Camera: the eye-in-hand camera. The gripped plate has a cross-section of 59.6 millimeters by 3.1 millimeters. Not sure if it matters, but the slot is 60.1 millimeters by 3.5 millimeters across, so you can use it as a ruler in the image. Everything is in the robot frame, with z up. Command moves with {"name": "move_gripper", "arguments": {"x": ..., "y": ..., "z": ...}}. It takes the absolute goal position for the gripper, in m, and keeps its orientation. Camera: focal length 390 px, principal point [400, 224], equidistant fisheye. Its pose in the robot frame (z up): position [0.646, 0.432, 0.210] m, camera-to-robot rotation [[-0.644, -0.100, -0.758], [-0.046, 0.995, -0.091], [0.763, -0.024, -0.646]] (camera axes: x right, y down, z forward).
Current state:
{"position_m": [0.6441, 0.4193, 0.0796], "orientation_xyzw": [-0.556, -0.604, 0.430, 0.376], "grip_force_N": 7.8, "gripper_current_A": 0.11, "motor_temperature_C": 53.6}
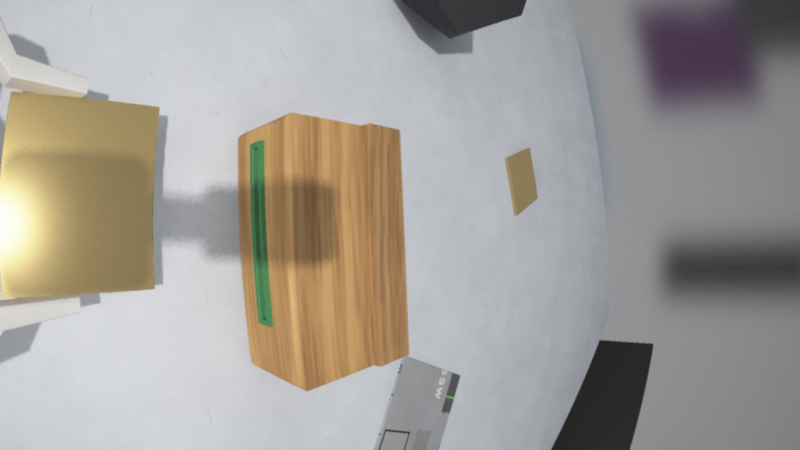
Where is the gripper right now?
[0.6441, 0.4193, 0.0796]

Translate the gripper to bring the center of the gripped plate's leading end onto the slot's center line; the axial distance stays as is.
{"name": "move_gripper", "arguments": {"x": 0.6422, "y": 0.4329, "z": 0.0904}}

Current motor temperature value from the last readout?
53.6 C
